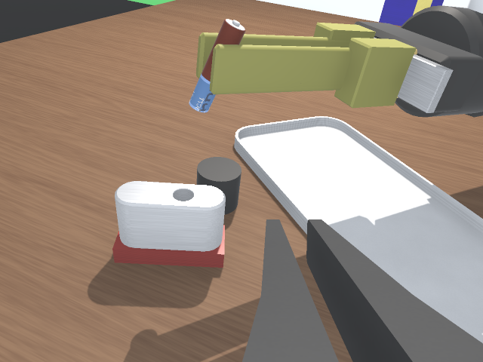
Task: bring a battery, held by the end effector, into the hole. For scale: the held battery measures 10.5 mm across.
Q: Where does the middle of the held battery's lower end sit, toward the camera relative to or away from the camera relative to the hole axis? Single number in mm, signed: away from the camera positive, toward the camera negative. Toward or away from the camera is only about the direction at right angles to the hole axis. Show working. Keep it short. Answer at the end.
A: Tip at [198, 107], hole at [183, 194]
Gap along the axis ≈ 49.1 mm
Pushed straight in, it lands at [196, 185]
Its miss has a component of 9.5 px away from the camera
Scale that way ≈ 1.05 px/mm
Offset = 9.5 / 1.05 = 9.0 mm
Answer: 9.0
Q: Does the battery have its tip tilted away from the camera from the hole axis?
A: Yes
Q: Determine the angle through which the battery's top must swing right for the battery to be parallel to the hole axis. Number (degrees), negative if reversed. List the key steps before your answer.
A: Tip at [198, 107]
30 mm back along its center line: [222, 53]
If it were straight, that would be at [200, 46]
The difference has a component of 22.5 px right
At about 2.18 px/mm, that's 22.5 / 2.18 = 10.3 mm
Its top leans asin(10.3 / 30) = 20° that way, so its tip points left
Answer: -20
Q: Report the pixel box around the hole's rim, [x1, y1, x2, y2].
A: [173, 188, 193, 200]
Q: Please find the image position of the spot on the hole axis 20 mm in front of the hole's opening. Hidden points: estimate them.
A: [183, 164]
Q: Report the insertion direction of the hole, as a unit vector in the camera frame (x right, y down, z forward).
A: [-0.09, 0.81, 0.58]
